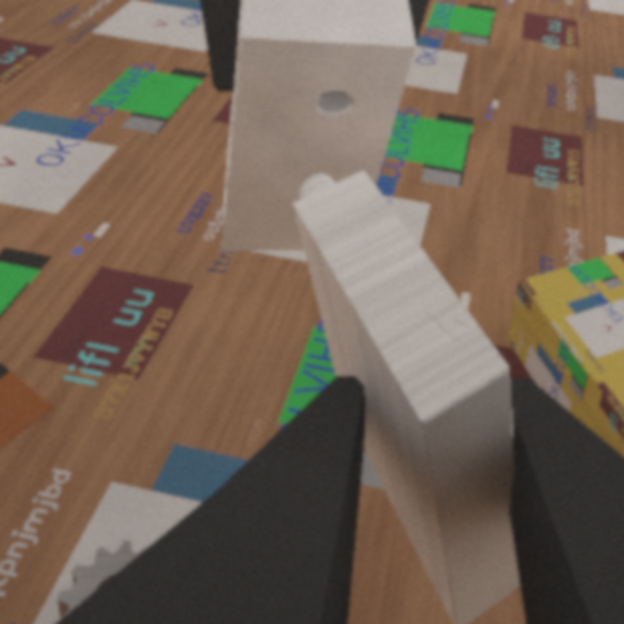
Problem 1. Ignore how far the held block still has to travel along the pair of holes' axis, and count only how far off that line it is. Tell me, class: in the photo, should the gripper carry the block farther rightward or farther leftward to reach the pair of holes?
It should carry it farther leftward.
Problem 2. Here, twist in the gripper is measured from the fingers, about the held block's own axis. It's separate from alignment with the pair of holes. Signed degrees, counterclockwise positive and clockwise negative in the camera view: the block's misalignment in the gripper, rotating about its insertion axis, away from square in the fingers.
8°
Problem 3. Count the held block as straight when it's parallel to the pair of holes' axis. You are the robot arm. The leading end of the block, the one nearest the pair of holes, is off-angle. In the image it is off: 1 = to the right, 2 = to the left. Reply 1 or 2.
2
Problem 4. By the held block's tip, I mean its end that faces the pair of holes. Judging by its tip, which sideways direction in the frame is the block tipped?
Left
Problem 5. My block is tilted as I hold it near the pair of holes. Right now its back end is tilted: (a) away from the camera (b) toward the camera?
b
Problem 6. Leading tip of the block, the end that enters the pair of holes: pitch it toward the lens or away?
Toward the lens
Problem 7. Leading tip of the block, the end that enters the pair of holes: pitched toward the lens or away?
Away
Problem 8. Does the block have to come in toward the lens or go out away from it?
out
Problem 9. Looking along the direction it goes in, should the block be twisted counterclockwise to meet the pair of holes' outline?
No.
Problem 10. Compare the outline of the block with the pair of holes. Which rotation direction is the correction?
Clockwise
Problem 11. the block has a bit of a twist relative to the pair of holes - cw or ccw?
ccw
